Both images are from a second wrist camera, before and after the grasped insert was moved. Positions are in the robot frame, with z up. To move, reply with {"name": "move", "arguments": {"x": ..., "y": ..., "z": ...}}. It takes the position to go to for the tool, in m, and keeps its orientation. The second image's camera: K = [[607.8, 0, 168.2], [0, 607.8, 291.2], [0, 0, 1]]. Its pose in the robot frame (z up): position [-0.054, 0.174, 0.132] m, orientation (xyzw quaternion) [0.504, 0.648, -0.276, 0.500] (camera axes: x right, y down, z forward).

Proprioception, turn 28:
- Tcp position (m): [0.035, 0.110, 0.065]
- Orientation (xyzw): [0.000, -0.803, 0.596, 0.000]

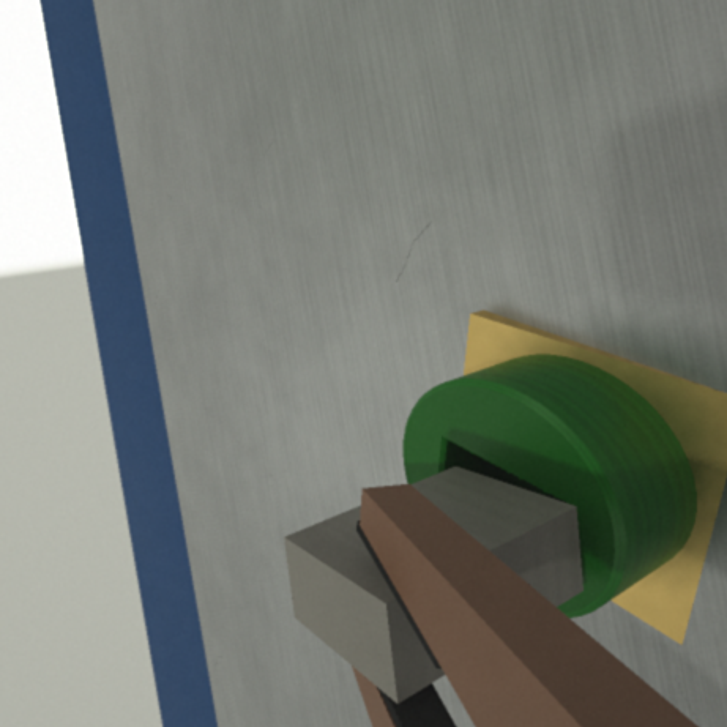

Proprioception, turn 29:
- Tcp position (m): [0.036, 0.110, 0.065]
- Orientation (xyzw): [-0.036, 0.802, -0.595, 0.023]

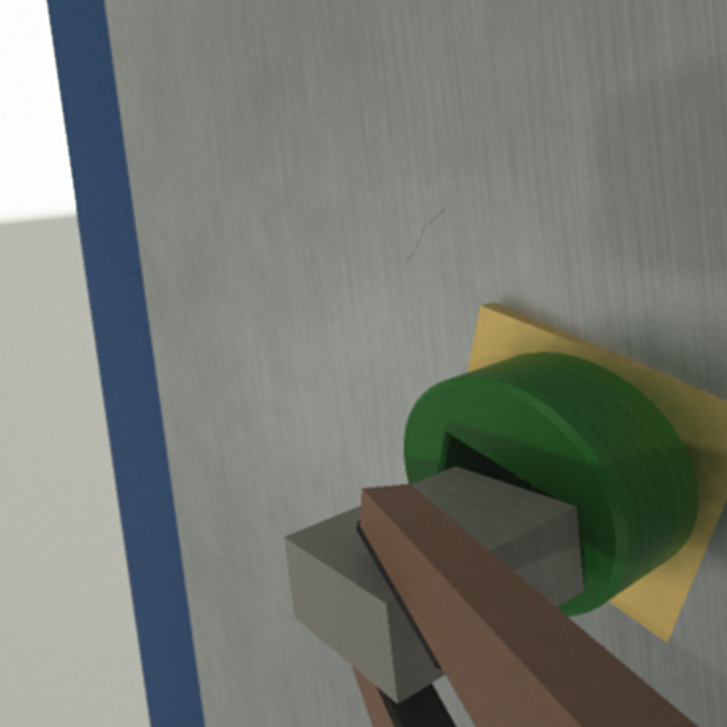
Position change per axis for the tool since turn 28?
[0.001, 0.000, 0.000]
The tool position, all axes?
[0.036, 0.110, 0.065]
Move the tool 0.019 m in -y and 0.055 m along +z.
{"name": "move", "arguments": {"x": 0.036, "y": 0.091, "z": 0.120}}
